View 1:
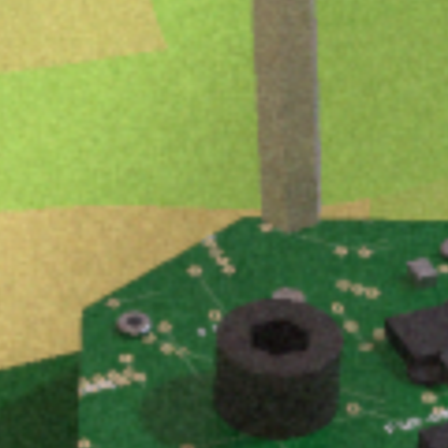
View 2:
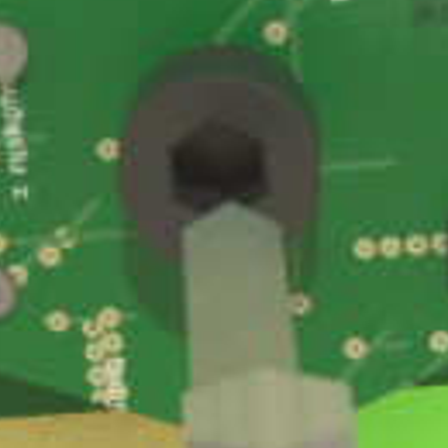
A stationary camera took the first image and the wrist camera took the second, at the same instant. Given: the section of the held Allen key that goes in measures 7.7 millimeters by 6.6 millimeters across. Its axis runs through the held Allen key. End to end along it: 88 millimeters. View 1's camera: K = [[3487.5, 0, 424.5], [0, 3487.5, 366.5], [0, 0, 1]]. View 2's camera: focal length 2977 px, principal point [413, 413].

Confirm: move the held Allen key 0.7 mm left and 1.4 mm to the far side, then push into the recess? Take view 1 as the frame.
Not yet. Swing the held Allen key's back end 4° right and 5° to the far side, pivoting on its tip. Turn it 2° counterclockwise, as seen from its back end. Then make that move, and guide it straight in.
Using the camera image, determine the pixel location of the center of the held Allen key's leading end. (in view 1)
[291, 214]
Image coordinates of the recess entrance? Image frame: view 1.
[279, 334]
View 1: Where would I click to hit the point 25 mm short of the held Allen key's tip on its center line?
[285, 45]
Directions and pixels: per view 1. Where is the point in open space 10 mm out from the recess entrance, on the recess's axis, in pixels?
[283, 268]
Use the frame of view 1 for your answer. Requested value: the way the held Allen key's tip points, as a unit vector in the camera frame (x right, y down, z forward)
[0.00, 0.73, 0.68]
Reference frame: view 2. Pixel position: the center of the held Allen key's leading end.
[232, 250]
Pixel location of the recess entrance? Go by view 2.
[217, 176]
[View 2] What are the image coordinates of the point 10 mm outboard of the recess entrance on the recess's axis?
[213, 214]
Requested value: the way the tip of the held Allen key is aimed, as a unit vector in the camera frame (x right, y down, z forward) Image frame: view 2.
[-0.09, -0.44, 0.89]
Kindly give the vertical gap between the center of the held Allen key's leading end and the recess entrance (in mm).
18.8 mm
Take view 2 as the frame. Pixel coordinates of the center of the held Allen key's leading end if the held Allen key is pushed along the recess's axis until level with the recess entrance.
[238, 174]
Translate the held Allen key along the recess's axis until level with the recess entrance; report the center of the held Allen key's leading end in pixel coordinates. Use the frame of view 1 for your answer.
[284, 341]
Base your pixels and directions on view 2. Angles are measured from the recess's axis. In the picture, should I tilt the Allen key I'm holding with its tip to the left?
No
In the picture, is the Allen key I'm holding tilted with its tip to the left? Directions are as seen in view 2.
Yes
